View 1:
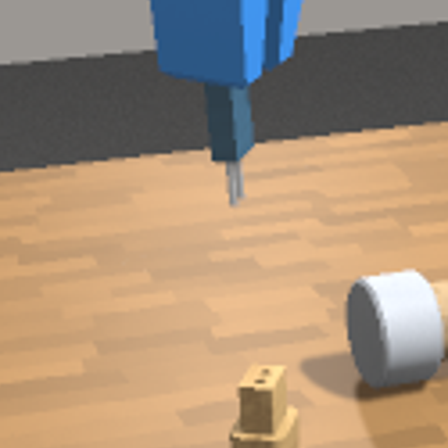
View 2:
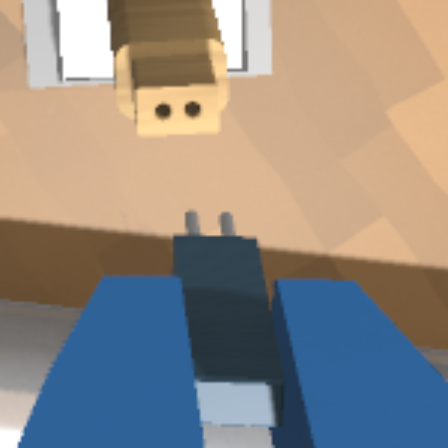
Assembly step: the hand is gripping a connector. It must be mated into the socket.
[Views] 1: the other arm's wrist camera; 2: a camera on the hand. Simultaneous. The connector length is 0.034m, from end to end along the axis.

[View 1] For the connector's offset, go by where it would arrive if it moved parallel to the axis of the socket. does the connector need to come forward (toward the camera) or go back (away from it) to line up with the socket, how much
forward, 1.5 mm

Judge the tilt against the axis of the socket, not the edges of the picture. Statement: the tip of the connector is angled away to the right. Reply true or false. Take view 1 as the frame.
true

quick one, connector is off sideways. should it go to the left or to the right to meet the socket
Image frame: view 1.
to the right
